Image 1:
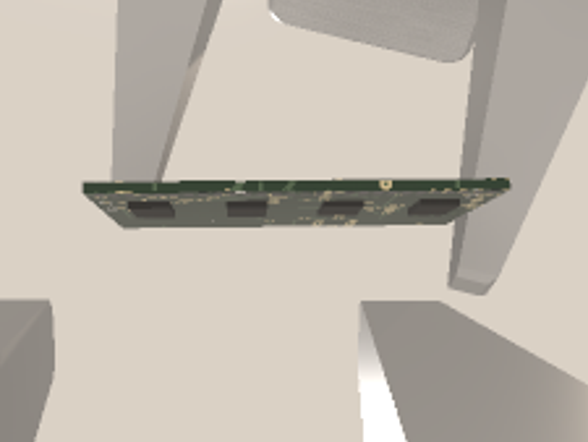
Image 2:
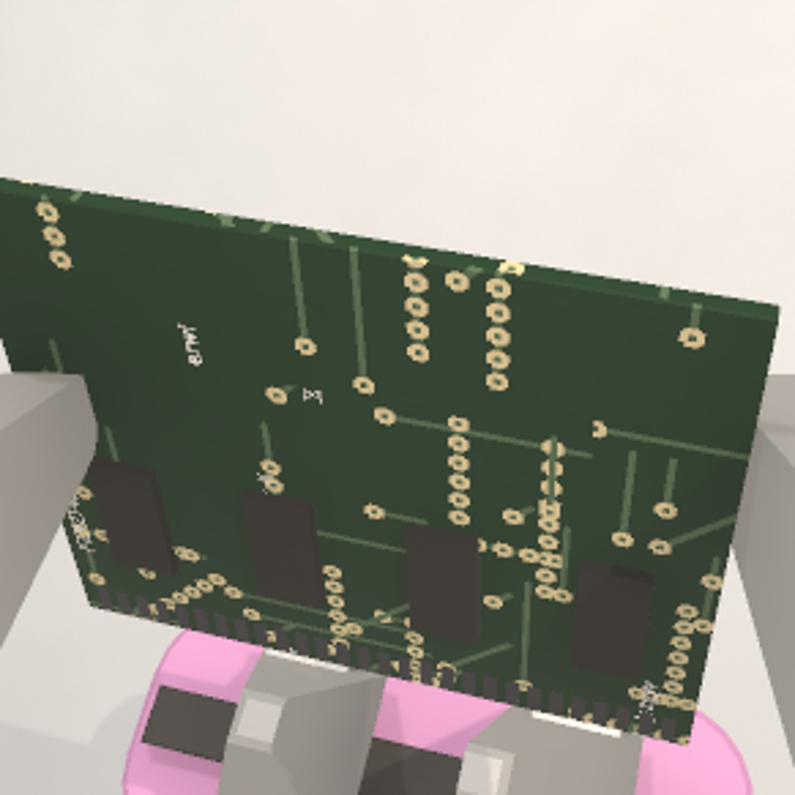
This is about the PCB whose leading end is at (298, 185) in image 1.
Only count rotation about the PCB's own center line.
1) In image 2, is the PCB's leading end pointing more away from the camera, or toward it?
away
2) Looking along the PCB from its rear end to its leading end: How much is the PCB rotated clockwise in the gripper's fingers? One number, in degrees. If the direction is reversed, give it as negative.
+14
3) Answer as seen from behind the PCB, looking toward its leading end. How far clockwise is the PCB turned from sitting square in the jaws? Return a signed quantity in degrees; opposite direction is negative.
+14
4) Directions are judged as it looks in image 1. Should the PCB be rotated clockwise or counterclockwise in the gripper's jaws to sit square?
clockwise
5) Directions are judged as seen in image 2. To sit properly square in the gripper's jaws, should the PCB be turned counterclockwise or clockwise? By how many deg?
counterclockwise, 14°
